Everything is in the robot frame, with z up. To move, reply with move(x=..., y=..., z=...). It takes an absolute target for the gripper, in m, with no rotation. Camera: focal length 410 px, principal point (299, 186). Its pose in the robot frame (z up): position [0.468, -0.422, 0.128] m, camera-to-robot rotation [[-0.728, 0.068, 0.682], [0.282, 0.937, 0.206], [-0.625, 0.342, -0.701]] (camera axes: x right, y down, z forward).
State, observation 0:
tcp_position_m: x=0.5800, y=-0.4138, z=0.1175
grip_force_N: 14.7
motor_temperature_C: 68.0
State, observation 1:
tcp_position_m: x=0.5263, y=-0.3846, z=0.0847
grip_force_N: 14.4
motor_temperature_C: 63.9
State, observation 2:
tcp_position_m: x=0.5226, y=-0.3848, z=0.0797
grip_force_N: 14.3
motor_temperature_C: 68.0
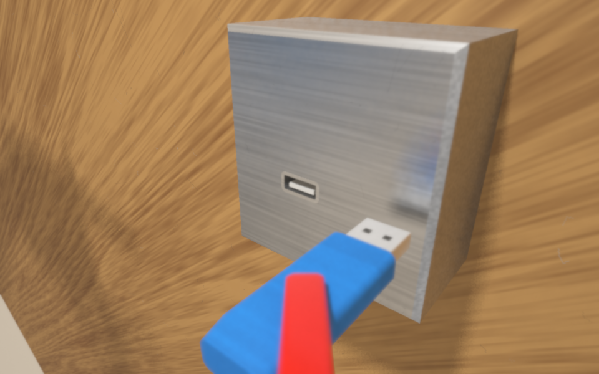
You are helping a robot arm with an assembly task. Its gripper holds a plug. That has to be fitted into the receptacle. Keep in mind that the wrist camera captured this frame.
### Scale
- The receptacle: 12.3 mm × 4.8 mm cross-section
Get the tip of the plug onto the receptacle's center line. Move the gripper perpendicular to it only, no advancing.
move(x=0.5537, y=-0.3965, z=0.0797)
